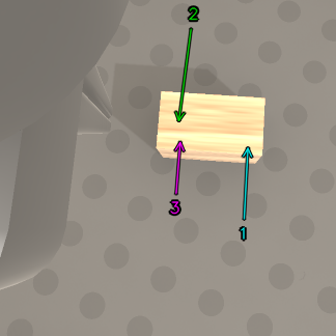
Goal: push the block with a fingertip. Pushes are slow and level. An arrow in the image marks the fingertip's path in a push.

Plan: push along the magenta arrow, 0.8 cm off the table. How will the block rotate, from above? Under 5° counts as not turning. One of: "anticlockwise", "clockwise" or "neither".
clockwise
